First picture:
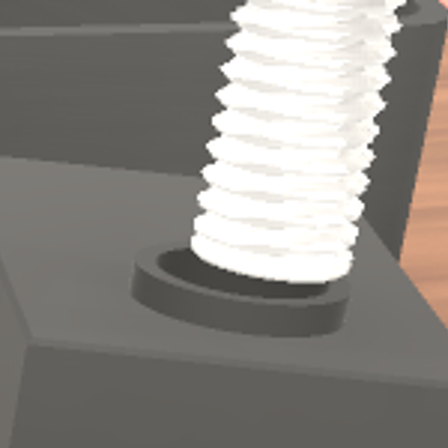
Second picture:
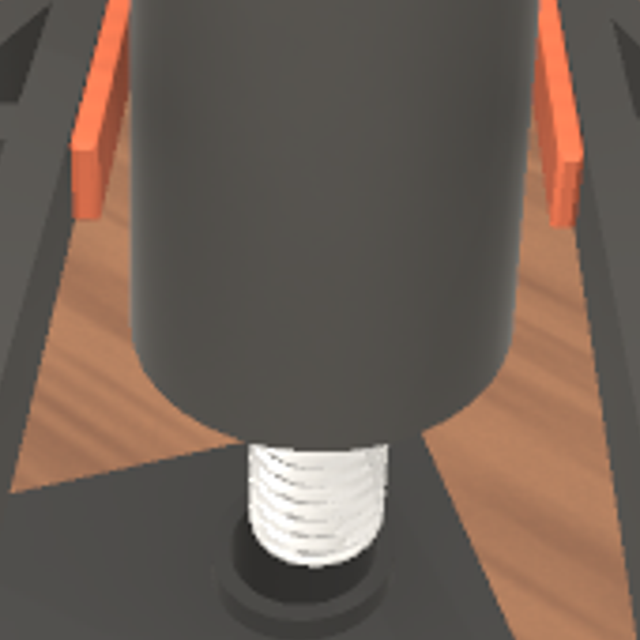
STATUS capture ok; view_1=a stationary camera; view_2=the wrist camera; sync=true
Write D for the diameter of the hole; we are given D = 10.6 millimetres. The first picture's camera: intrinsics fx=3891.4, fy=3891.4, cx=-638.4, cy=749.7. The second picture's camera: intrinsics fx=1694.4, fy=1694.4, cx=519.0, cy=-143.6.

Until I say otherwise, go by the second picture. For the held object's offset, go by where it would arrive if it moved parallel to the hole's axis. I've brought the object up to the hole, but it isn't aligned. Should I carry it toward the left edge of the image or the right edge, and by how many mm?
The left edge, 0.8 mm

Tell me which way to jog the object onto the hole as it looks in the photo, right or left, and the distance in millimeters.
Left, 0.8 millimeters

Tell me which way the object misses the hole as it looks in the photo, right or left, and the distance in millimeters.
Right, 0.8 millimeters

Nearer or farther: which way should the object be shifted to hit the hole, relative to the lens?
Nearer

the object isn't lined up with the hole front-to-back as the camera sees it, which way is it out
back, away from the camera

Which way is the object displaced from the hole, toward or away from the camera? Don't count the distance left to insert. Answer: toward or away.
away
